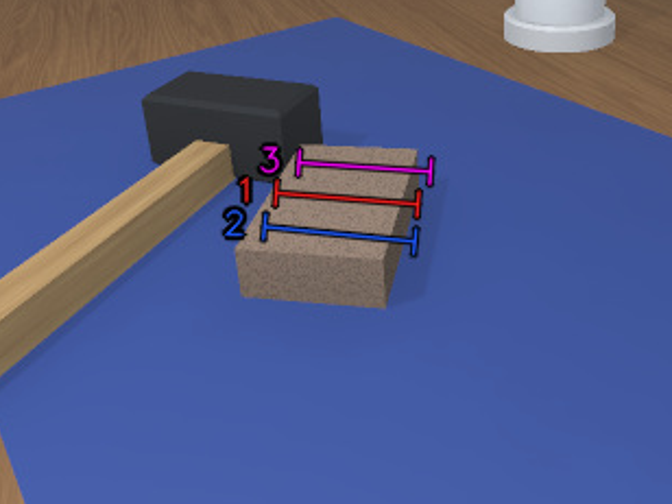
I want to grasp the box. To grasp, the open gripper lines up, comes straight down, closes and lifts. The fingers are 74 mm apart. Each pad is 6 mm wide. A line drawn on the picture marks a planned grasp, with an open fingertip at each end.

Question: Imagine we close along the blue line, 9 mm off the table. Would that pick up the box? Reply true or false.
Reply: true
